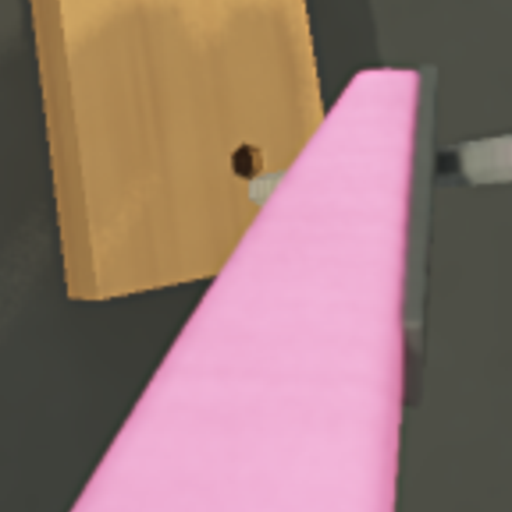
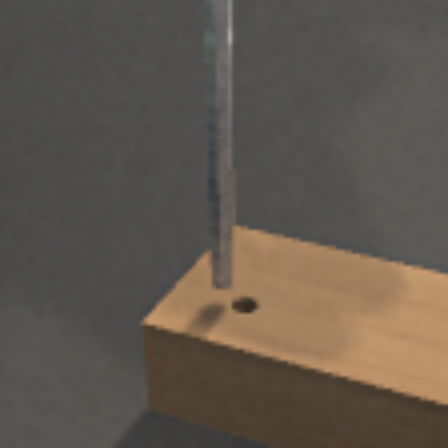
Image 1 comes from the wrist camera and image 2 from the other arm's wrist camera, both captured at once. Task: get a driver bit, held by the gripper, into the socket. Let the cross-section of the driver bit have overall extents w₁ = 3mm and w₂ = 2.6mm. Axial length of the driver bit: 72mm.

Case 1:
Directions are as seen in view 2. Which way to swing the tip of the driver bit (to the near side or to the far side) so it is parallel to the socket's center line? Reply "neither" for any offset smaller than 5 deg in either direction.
neither

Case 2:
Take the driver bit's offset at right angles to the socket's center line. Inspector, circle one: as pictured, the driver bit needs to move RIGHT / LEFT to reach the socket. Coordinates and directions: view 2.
Right

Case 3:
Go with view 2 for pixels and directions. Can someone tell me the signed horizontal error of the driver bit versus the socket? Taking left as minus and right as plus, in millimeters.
-2.7 mm

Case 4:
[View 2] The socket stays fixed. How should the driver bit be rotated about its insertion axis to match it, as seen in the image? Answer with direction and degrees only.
counterclockwise 12 degrees

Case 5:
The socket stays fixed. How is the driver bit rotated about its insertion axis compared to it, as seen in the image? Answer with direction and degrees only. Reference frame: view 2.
clockwise 12 degrees

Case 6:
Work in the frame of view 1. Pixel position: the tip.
(261, 190)

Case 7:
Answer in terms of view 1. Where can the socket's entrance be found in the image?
(248, 161)

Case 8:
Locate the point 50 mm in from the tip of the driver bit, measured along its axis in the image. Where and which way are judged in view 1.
(463, 164)

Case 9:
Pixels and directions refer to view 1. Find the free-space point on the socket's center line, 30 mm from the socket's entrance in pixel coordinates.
(351, 143)

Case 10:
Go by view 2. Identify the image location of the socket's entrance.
(245, 305)

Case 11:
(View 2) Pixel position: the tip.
(223, 284)

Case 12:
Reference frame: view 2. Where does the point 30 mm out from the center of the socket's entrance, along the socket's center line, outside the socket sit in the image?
(243, 72)

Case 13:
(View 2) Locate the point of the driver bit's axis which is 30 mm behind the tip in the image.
(217, 47)

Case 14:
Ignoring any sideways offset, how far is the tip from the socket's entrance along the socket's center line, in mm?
2.3 mm

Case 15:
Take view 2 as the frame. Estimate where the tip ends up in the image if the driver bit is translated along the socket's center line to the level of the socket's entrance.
(223, 300)

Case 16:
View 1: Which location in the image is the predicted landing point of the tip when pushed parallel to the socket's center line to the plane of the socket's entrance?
(254, 191)

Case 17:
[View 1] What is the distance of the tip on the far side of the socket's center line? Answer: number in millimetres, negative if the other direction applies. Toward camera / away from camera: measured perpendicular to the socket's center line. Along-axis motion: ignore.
0.2

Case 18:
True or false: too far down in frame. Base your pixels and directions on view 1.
True

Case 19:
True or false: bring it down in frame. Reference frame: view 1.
False
